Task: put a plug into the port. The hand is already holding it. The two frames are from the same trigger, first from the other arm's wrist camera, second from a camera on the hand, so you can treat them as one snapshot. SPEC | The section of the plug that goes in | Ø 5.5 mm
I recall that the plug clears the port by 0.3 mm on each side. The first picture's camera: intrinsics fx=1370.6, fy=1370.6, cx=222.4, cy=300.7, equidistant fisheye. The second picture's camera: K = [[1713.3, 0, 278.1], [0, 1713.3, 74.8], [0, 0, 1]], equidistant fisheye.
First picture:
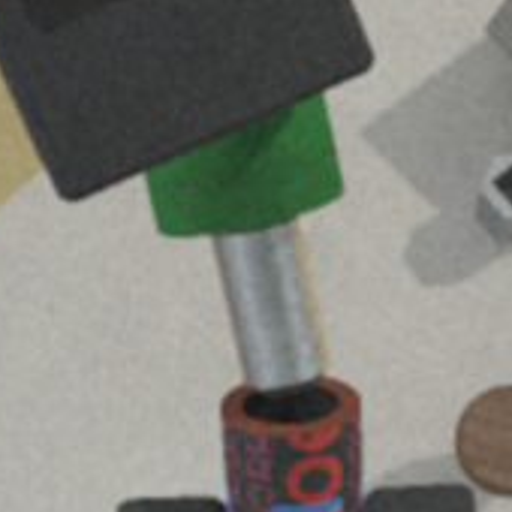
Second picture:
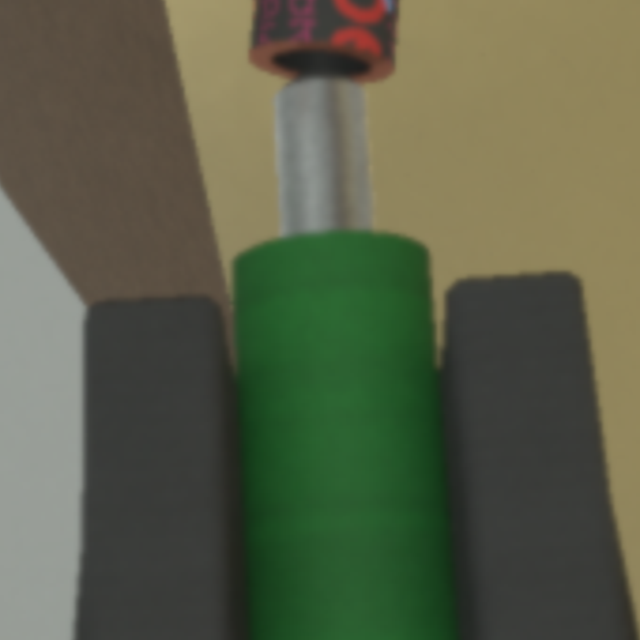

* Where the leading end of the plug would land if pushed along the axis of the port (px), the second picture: (321,63)
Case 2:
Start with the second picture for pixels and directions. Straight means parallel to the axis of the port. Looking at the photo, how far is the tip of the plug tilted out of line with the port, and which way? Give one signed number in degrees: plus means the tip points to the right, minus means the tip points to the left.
-8°
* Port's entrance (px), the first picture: (290,403)
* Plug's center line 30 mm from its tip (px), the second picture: (351,594)
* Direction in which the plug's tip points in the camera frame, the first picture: [0.22, 0.95, 0.23]
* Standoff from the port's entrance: 1.3 mm
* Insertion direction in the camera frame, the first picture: [0.06, 0.93, 0.36]
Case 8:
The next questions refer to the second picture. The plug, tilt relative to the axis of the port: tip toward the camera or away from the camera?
Away
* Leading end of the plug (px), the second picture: (319,84)
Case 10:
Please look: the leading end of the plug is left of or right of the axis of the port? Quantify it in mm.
0.0 mm
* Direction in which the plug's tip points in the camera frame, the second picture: [-0.05, -0.91, 0.40]
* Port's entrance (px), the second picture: (321,63)
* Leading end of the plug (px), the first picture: (289,384)
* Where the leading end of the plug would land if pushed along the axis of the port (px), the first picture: (290,403)
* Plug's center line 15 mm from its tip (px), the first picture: (236,144)
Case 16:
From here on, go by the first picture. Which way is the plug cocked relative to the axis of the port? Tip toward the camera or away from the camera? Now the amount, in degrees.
Toward, 7 degrees
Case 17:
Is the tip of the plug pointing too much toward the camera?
Yes
